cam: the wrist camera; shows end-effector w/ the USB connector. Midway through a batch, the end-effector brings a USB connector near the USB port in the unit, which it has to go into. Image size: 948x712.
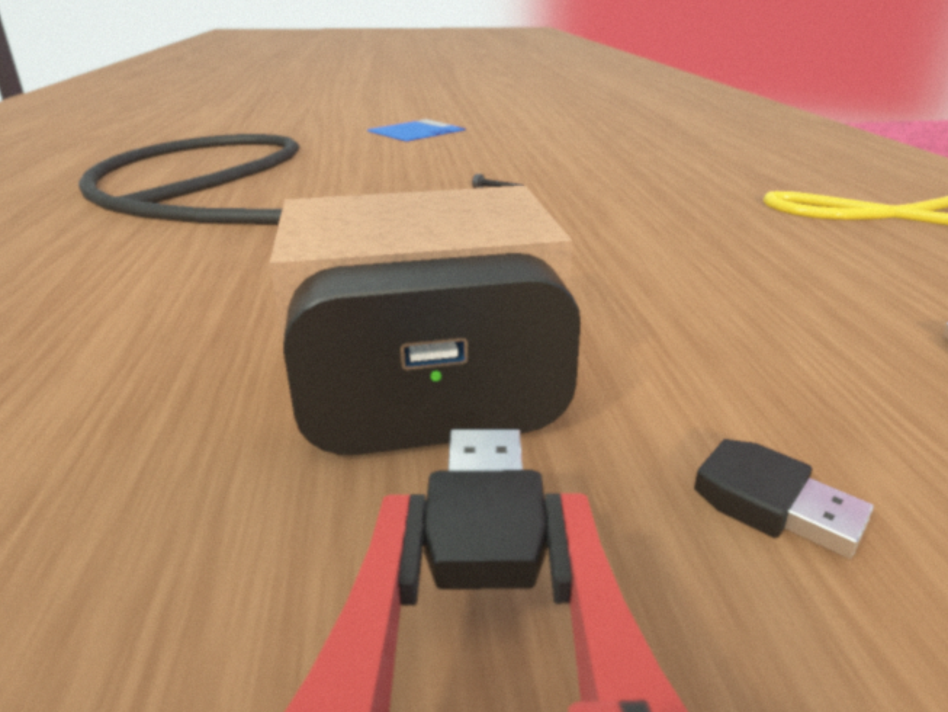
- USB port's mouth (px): [434, 353]
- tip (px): [485, 439]
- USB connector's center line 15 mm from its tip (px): [485, 499]
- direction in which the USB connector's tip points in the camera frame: [-0.02, -0.45, 0.89]
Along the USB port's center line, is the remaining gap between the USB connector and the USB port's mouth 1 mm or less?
no
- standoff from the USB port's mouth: 2.5 cm
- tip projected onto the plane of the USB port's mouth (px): [463, 367]
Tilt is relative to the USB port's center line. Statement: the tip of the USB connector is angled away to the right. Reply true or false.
true
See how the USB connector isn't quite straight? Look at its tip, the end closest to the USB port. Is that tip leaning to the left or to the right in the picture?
Right
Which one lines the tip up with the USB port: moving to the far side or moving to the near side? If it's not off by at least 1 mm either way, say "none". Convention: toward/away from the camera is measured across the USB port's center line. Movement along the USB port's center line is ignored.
near side
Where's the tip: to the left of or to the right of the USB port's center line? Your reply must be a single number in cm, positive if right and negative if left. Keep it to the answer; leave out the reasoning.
0.5
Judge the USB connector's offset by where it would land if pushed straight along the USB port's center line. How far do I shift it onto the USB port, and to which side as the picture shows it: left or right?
5 mm to the left
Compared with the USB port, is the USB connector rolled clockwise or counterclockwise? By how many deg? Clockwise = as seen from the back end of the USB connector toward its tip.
0°
